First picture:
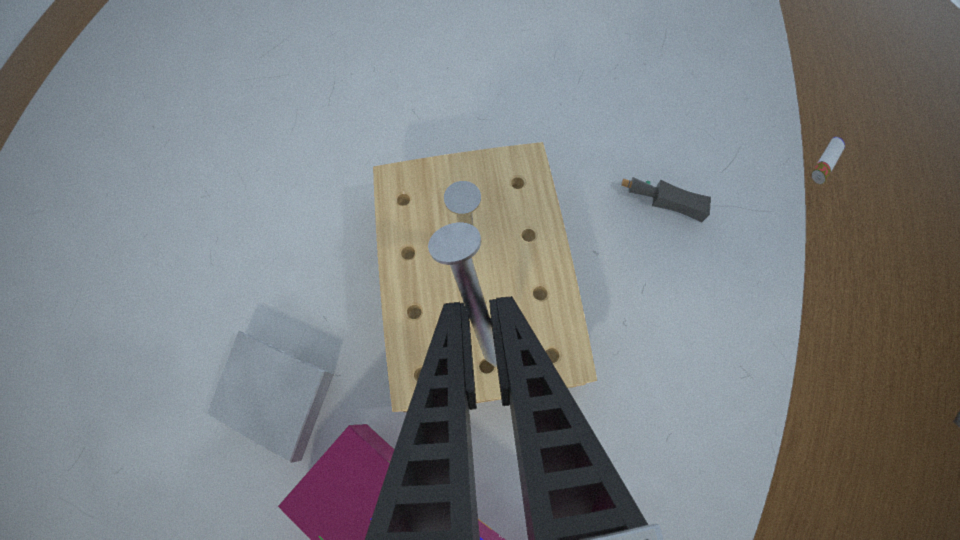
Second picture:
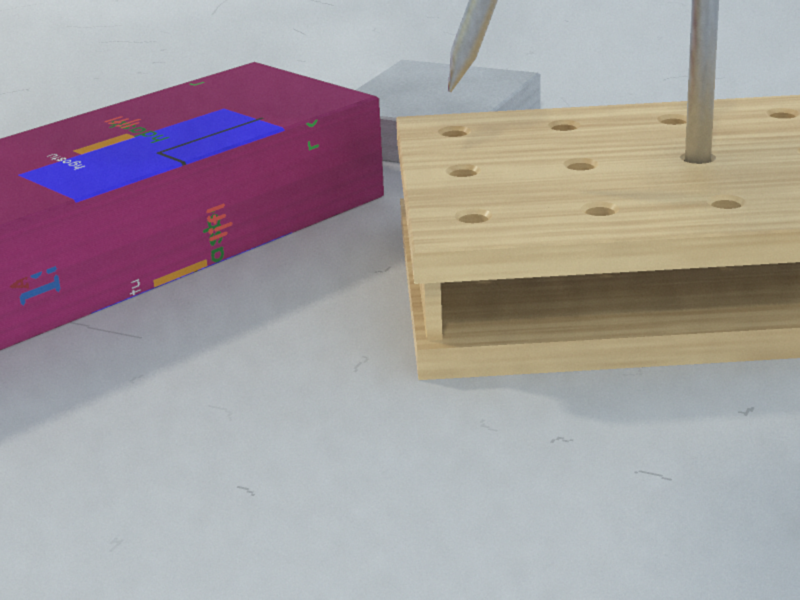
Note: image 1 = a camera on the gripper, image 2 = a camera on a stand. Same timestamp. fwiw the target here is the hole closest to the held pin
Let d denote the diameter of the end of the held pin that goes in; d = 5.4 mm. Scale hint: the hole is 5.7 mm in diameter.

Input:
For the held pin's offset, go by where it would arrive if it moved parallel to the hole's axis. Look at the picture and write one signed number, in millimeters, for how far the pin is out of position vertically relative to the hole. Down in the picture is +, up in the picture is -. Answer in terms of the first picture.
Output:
+2.1 mm

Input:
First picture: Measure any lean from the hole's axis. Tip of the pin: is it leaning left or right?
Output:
Right.

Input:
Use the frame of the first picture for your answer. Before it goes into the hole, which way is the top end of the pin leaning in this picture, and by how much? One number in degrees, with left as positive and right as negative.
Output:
9.4°

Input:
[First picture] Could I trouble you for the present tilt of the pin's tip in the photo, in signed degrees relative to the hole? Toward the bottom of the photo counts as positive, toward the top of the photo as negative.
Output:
+21.3°
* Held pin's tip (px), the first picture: [496, 366]
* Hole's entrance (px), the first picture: [486, 365]
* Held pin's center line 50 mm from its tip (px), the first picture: [462, 267]
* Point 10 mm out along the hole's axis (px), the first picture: [486, 362]
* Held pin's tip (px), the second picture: [449, 91]
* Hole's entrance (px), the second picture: [463, 170]
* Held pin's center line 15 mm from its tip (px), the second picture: [476, 20]
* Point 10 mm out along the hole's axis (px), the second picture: [462, 124]
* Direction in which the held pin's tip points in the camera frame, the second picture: [-0.34, 0.89, 0.29]
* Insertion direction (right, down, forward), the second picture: [0.04, 0.90, 0.44]
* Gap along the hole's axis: 18.0 mm
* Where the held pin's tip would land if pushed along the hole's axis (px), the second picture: [452, 176]
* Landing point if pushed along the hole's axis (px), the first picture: [495, 371]
